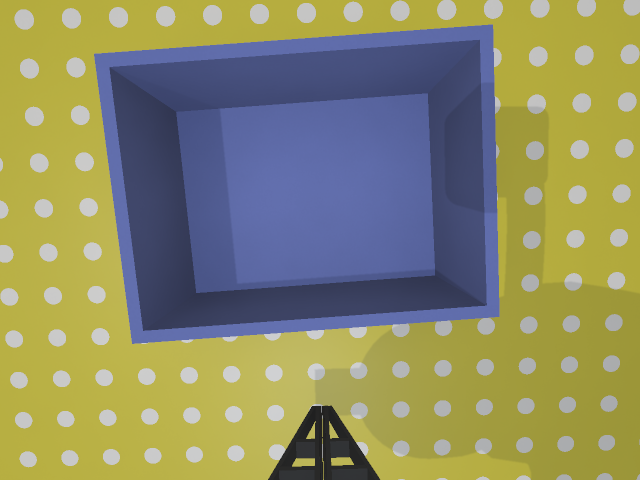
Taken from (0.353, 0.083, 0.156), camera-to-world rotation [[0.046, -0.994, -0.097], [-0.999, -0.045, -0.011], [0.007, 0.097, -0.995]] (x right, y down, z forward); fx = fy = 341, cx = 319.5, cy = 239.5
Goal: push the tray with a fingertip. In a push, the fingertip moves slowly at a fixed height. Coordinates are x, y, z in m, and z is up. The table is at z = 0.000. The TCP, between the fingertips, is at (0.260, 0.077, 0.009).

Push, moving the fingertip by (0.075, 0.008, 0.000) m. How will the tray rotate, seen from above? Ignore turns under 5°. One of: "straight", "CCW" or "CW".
straight
